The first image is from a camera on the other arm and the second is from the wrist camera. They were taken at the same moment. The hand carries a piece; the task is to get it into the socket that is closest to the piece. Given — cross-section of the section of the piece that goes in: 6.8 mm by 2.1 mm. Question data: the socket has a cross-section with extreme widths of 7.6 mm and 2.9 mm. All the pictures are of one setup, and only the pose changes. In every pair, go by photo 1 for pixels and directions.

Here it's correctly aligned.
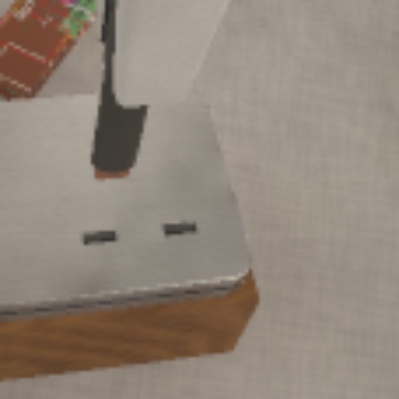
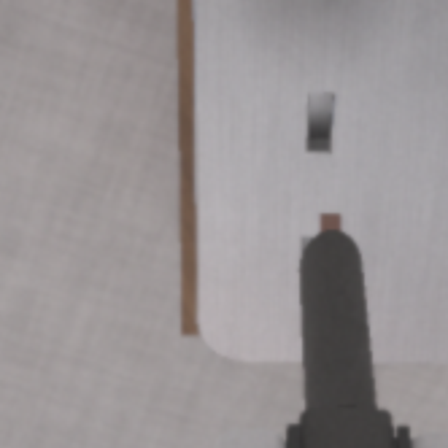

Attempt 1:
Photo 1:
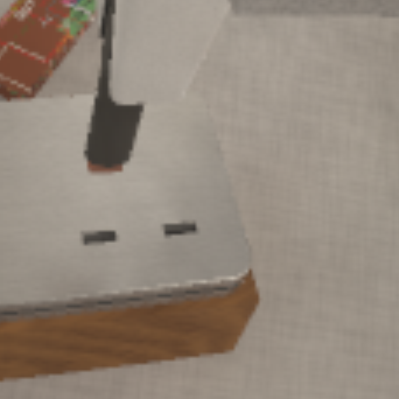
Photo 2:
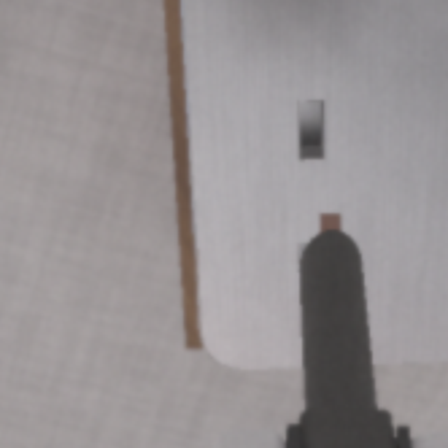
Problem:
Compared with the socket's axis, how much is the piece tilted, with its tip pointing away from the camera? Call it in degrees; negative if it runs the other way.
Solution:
1.5

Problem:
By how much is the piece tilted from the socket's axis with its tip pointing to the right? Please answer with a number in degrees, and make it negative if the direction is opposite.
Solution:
-1.7

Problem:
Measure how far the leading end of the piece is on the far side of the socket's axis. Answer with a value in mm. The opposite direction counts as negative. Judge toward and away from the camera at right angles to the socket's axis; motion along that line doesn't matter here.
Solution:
-0.6

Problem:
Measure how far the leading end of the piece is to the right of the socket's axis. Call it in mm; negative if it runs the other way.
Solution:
-1.5

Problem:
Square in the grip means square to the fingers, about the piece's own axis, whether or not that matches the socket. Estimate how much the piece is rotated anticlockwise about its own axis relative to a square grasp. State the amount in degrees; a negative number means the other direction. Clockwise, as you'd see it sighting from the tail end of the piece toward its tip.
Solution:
0.0

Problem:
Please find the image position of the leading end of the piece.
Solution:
(104,168)

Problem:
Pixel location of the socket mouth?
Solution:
(99,236)

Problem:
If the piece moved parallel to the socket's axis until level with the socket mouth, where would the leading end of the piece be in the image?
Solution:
(92,237)

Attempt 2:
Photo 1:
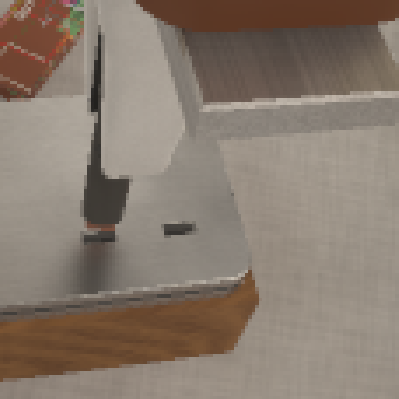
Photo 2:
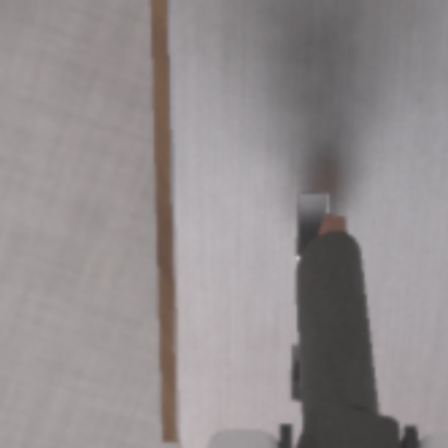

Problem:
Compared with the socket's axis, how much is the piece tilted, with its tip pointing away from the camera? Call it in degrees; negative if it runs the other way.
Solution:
-0.3

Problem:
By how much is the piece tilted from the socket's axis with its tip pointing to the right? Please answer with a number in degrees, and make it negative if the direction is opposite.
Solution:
0.1

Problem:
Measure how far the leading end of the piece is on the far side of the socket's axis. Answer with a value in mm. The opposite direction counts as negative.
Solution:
1.3

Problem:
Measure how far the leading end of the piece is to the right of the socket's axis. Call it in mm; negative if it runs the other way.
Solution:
-0.3

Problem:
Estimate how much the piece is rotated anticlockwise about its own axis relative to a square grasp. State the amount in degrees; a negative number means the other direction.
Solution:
-14.9

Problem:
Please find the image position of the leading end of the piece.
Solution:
(100,226)

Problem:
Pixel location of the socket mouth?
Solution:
(99,236)

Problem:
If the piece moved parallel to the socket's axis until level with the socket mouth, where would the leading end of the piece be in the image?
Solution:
(99,231)

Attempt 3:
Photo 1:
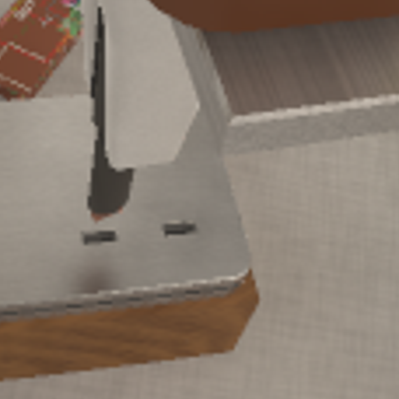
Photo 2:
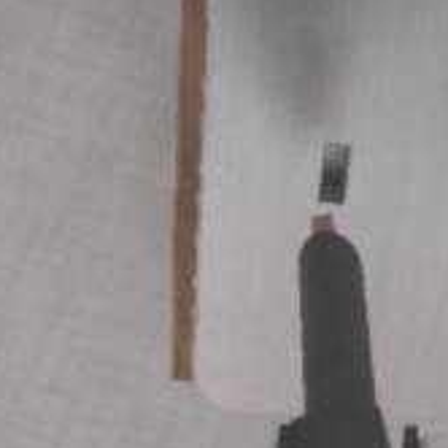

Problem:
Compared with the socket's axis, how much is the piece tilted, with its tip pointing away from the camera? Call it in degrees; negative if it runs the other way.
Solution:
2.6

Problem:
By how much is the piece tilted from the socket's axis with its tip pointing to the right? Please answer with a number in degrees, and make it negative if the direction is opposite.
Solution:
0.8

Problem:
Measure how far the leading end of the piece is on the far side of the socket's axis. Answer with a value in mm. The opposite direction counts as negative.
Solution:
-1.5

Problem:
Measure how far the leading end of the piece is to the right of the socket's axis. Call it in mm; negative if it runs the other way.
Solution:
0.5

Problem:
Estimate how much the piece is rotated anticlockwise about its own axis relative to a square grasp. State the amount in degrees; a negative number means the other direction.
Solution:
15.6

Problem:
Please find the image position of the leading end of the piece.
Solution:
(106,213)

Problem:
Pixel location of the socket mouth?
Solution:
(99,236)

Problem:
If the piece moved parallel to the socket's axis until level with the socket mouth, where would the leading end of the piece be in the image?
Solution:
(100,242)

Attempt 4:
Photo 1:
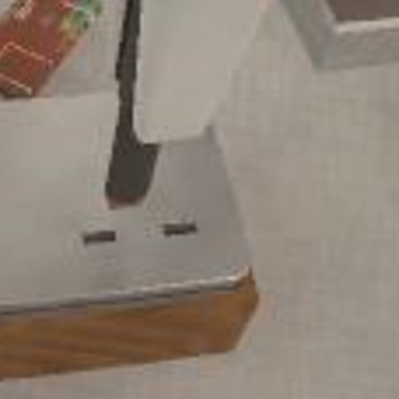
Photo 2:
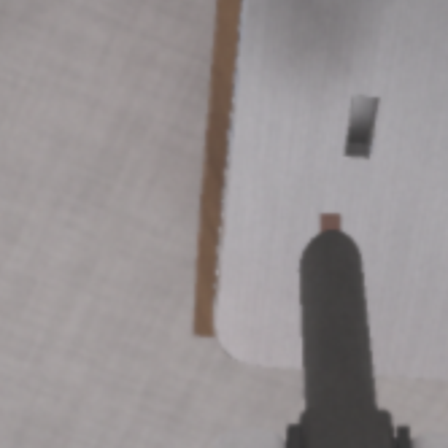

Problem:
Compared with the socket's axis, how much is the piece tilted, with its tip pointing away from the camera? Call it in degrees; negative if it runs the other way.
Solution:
0.0

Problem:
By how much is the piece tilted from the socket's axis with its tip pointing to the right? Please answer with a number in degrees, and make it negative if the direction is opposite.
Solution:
0.0

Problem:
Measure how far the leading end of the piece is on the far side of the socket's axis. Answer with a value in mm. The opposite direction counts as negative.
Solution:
-3.1

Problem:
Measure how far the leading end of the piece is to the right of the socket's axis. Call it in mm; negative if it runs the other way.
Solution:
3.8

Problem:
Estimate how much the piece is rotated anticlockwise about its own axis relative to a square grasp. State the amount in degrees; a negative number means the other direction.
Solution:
0.0

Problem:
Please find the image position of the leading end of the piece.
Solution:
(123,203)

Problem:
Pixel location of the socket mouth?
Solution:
(99,236)

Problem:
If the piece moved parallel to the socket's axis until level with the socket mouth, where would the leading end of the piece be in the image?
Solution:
(113,251)
